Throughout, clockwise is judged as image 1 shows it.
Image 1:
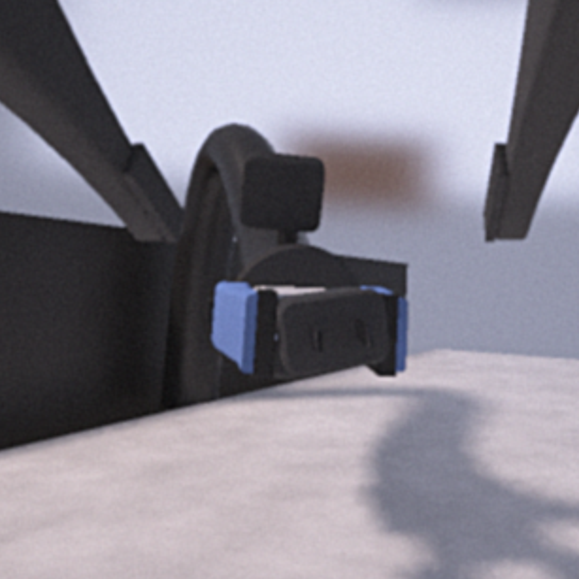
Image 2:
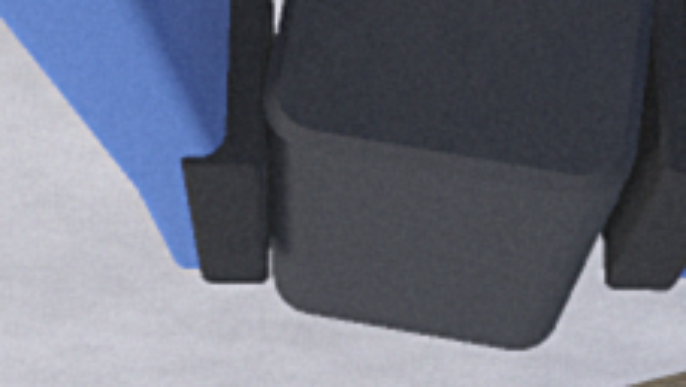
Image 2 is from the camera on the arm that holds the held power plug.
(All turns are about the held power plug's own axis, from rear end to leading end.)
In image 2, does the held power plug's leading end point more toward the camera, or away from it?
Away
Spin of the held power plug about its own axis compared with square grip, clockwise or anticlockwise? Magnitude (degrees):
10° anticlockwise
